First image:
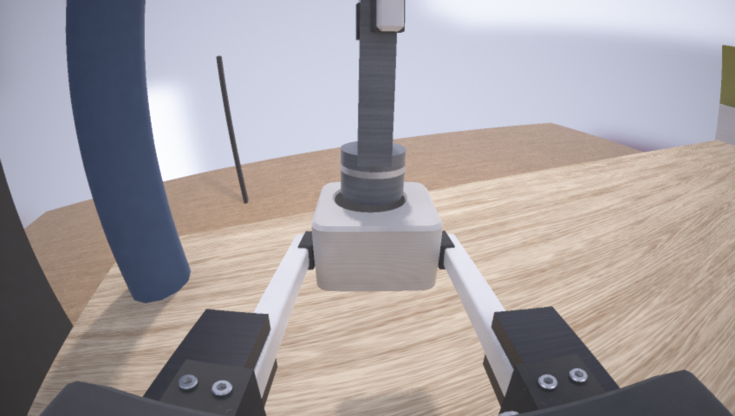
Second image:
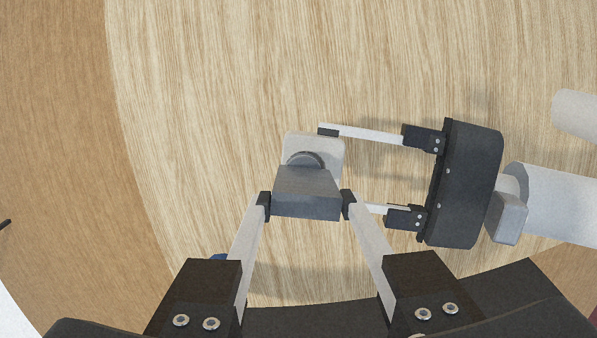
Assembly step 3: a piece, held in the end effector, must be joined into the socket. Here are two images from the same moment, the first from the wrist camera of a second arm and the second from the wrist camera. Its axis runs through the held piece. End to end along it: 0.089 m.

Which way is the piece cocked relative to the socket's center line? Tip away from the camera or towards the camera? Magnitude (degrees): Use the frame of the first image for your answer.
0 degrees
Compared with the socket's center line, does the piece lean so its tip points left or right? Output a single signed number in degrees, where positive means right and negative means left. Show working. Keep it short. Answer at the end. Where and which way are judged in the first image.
Tip at x=371, y=193
50 mm back along its center line: x=374, y=91
If it were straight, that would be at x=372, y=91
The difference has a component of 2.4 px right
At about 2.22 px/mm, that's 2.4 / 2.22 = 1.1 mm
Its back end leans asin(1.1 / 50) = 1° that way, so its tip points left
Answer: -1
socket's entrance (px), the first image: x=369, y=196
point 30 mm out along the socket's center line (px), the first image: x=370, y=136
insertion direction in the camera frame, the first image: [0.00, 0.91, 0.42]
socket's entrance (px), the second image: x=305, y=170
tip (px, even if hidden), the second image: x=302, y=169
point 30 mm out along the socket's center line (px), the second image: x=306, y=181
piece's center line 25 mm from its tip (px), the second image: x=303, y=177
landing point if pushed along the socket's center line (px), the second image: x=302, y=169
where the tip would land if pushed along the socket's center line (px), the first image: x=371, y=194
